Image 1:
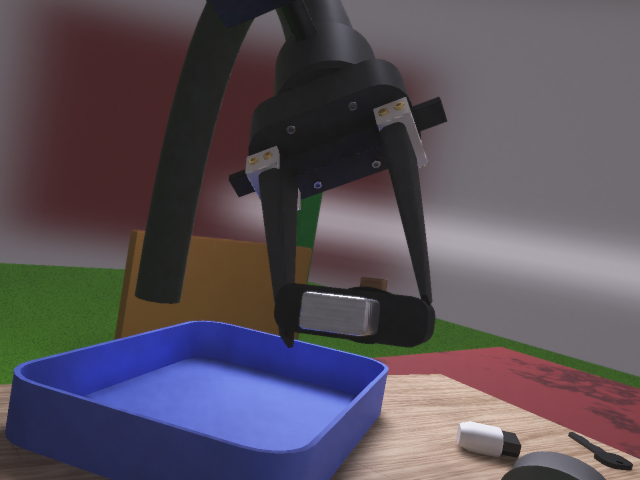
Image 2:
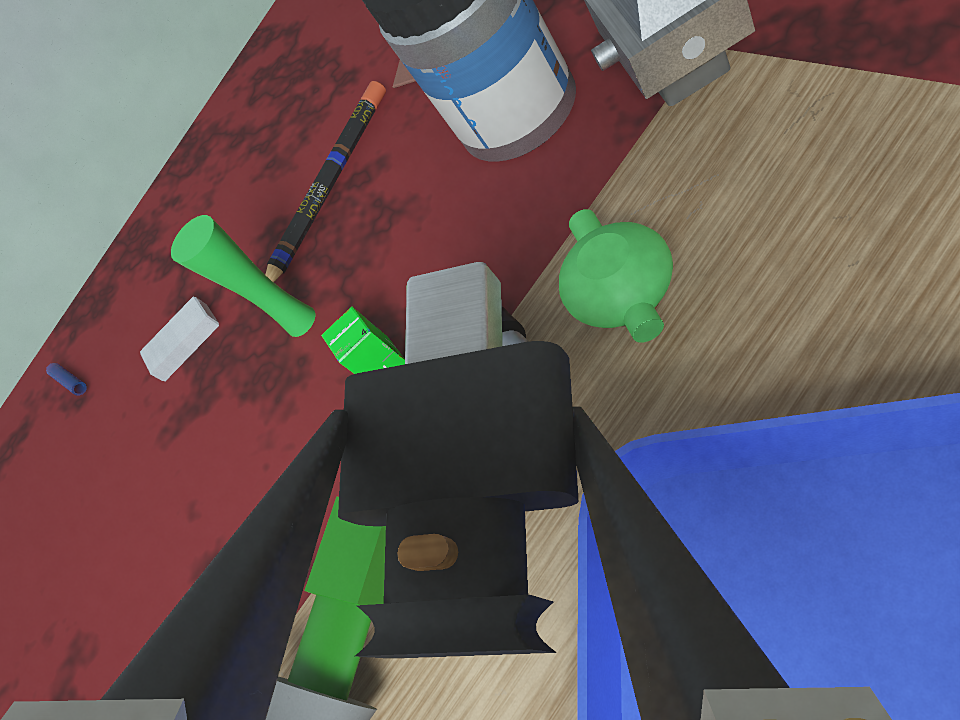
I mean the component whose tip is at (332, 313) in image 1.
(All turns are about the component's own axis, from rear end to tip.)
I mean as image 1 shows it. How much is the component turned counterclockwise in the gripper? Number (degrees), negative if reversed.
-23
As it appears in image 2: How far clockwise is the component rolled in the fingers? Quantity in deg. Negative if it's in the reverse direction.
-23
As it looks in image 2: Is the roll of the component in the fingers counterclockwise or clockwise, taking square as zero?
counterclockwise
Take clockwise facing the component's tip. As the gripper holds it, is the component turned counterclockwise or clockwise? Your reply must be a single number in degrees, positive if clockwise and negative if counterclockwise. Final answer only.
+23
